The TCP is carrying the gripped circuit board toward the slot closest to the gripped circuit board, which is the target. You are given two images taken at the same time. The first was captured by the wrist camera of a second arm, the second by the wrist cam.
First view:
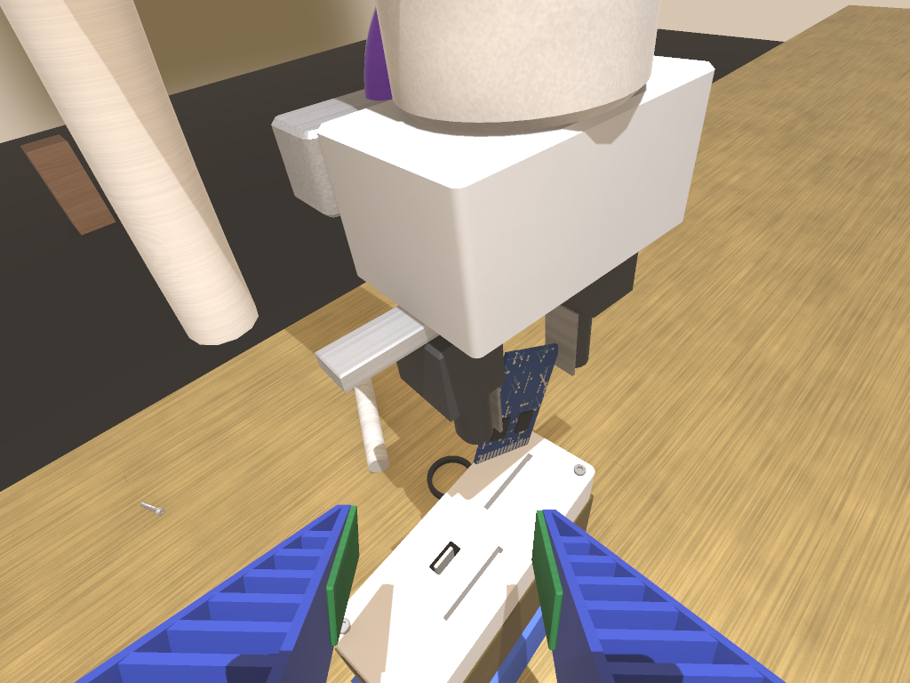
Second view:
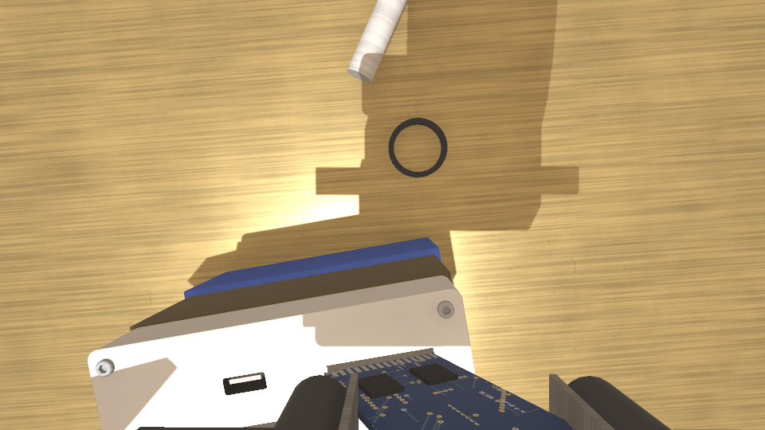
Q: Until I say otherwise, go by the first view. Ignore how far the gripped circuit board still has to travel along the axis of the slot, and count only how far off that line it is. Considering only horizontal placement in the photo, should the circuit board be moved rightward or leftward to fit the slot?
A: It should be moved rightward.

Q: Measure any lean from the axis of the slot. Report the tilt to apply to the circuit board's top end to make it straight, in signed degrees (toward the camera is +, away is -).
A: +22°

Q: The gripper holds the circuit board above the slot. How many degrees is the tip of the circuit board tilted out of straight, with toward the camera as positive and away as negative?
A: +22°

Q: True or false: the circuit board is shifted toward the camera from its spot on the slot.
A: False

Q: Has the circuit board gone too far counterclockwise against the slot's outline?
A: No

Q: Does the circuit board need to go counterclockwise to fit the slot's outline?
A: Yes

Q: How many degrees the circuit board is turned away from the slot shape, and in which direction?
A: 10° clockwise

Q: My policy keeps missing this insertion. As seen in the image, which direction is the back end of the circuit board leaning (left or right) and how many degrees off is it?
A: Right, 16 degrees
